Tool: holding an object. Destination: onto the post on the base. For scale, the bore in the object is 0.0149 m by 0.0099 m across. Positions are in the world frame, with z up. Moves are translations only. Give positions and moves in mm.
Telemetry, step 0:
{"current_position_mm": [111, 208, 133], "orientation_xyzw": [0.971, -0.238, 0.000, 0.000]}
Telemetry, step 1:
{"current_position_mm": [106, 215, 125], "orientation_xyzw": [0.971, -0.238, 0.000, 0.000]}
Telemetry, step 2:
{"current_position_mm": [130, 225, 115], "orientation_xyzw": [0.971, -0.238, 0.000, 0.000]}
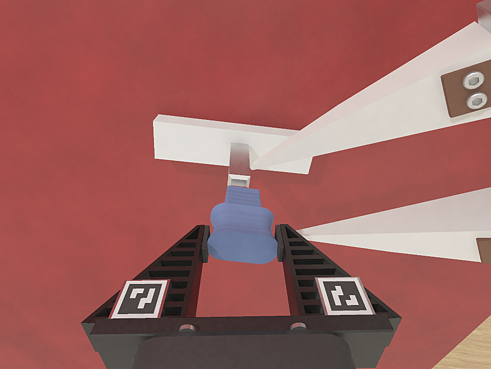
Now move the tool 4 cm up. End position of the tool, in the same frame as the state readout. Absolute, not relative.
[130, 225, 155]

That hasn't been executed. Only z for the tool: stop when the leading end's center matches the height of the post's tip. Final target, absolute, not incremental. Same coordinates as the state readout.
[130, 225, 103]

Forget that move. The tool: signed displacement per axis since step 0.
[19, 17, -18]

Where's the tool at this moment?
[130, 225, 115]
